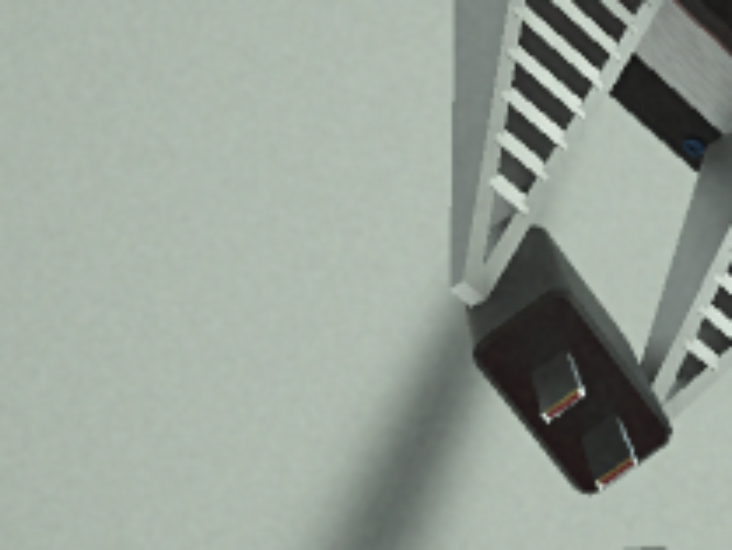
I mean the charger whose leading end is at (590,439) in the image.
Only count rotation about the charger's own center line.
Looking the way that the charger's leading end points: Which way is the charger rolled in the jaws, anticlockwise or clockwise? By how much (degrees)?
anticlockwise, 13°
